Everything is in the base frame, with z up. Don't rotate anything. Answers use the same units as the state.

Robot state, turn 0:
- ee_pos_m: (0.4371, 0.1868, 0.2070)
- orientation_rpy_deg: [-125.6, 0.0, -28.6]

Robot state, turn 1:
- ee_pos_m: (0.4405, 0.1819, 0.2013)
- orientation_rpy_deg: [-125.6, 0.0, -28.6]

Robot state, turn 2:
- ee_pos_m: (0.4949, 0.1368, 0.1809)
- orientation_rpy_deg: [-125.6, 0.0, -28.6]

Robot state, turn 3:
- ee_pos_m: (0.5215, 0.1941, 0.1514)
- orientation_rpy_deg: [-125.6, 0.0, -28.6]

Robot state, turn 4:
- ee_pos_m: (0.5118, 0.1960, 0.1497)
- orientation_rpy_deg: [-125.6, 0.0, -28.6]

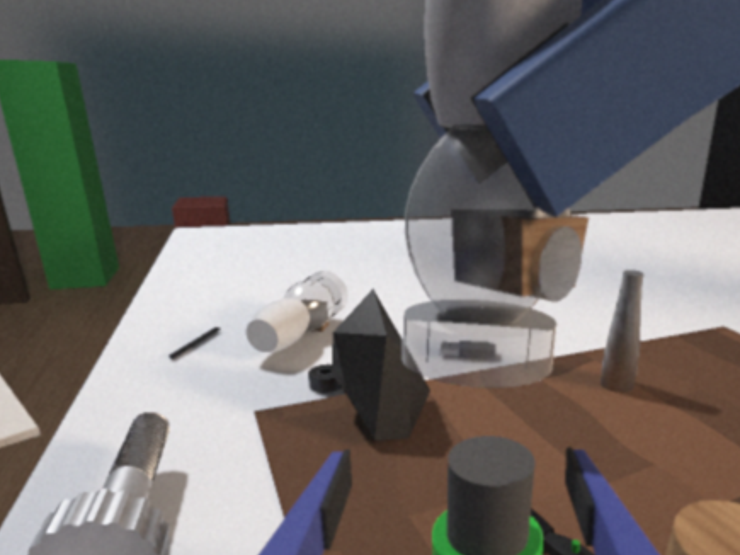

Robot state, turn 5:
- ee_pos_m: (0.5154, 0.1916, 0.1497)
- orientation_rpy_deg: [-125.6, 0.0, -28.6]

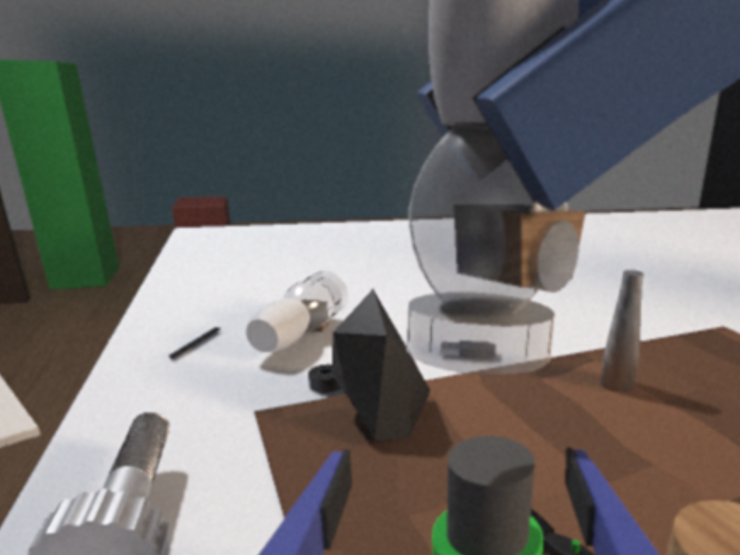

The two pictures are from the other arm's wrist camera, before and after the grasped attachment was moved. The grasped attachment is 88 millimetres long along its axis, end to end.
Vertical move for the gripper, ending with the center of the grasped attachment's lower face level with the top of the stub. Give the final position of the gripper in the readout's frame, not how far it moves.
(0.5154, 0.1916, 0.1190)
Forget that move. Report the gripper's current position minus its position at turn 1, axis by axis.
(0.0749, 0.0097, -0.0516)
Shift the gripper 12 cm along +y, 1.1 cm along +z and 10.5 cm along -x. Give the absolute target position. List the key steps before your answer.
Now at (0.5154, 0.1916, 0.1497)
Move by (-0.1050, 0.1200, 0.0110)
x: 0.5154 - 0.1050 = 0.4104
y: 0.1916 + 0.1200 = 0.3116
z: 0.1497 + 0.0110 = 0.1607
Answer: (0.4104, 0.3116, 0.1607)
